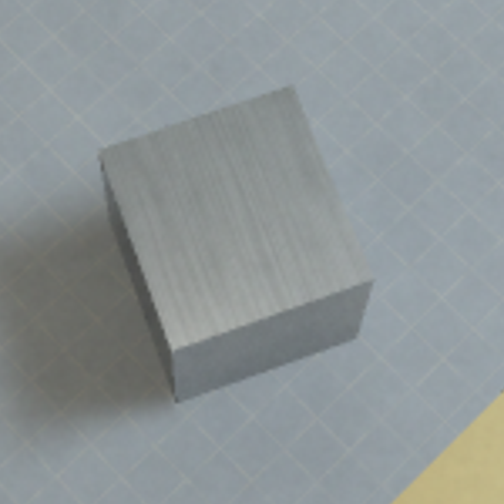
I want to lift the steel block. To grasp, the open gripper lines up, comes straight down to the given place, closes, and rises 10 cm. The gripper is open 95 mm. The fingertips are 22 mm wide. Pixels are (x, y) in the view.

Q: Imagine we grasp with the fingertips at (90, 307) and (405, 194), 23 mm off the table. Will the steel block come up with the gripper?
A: Yes
